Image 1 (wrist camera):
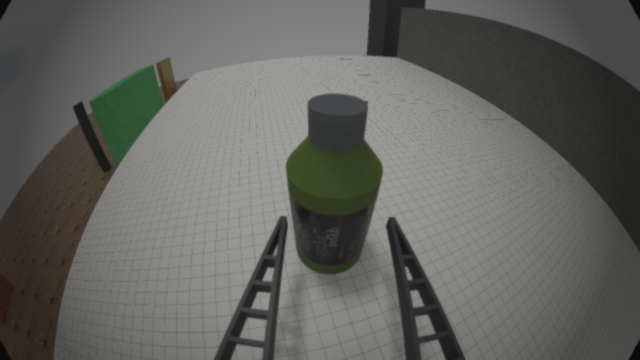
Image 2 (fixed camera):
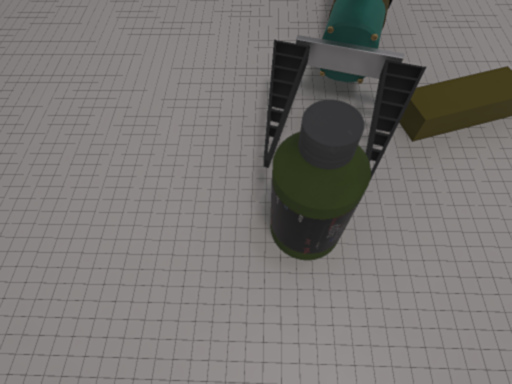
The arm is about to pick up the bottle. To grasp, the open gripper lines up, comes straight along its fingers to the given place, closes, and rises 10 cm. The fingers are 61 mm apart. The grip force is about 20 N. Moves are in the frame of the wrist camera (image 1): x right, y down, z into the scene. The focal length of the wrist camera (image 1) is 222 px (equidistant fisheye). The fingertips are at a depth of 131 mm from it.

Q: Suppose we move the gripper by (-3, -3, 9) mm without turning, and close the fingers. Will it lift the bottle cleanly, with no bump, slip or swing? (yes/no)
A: yes

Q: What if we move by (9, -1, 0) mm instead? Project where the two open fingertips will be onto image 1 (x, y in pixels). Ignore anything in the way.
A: (301, 218) and (400, 218)

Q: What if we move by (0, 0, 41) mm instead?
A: (294, 211) and (372, 212)

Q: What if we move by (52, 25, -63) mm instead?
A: (406, 313) and (515, 286)

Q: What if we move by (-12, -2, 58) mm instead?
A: (283, 206) and (354, 207)
